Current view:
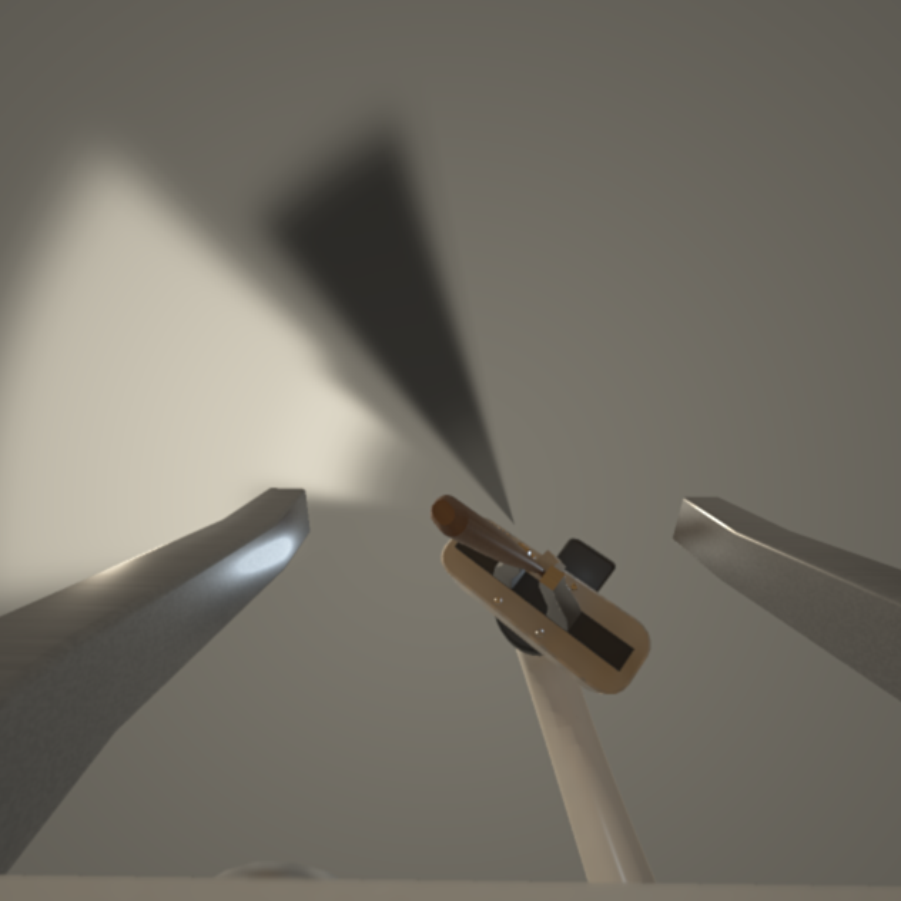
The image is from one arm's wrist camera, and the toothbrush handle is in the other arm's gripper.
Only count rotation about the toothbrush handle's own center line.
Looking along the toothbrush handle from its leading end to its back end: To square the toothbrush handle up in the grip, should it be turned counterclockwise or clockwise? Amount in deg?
Counterclockwise, 13 degrees
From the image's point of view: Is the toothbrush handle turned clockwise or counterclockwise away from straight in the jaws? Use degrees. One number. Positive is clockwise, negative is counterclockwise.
13
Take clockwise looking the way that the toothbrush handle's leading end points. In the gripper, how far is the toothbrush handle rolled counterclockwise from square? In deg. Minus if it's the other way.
13
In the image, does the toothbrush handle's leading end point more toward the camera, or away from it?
Toward
